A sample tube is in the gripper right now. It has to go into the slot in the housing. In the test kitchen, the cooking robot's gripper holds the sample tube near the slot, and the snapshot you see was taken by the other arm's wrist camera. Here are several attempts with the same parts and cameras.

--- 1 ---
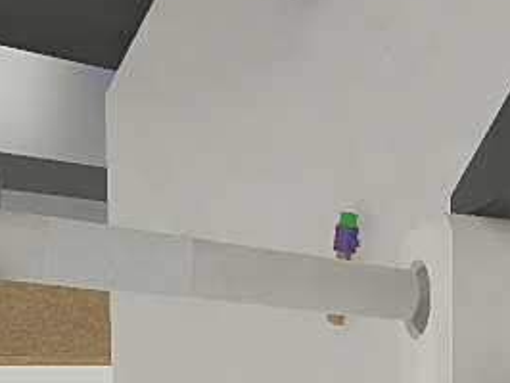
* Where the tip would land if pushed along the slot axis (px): (412, 296)

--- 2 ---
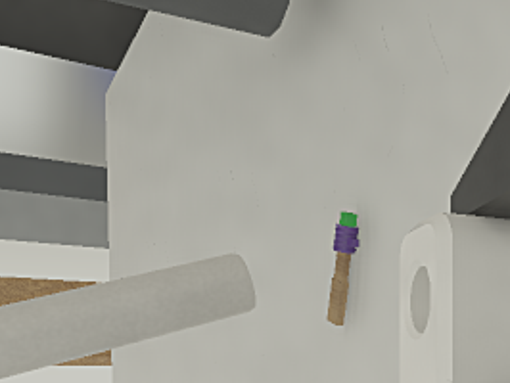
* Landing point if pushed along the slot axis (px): (424, 290)

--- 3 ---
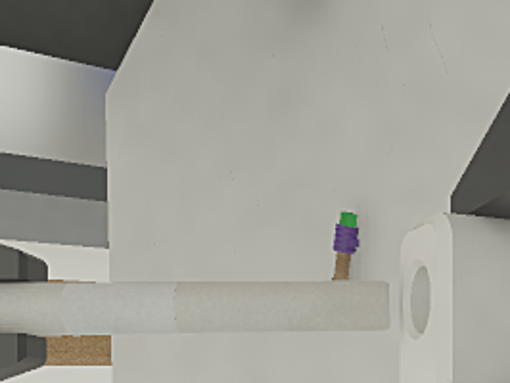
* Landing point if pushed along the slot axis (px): (399, 306)

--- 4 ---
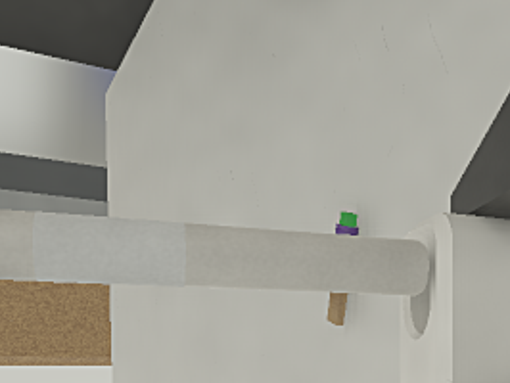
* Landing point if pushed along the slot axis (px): (426, 268)

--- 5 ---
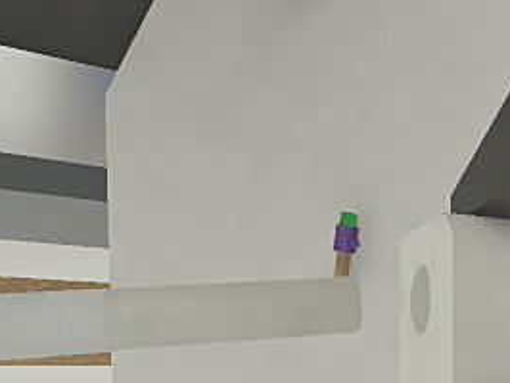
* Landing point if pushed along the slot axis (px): (422, 307)

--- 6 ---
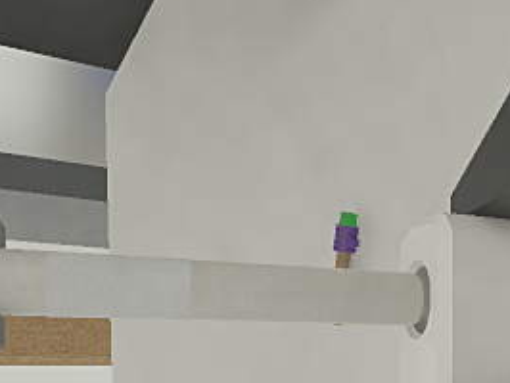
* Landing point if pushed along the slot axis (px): (416, 299)

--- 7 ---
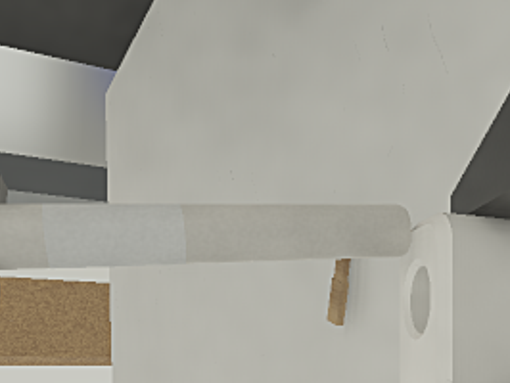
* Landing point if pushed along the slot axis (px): (408, 231)

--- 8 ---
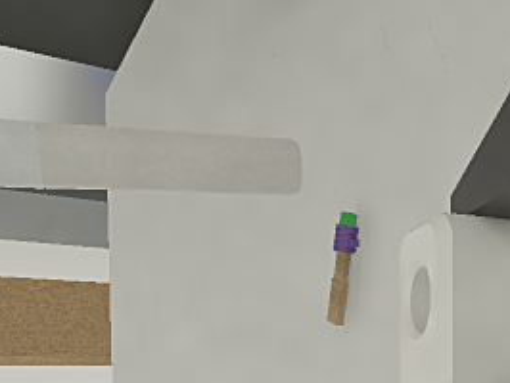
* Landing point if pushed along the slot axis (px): (409, 180)
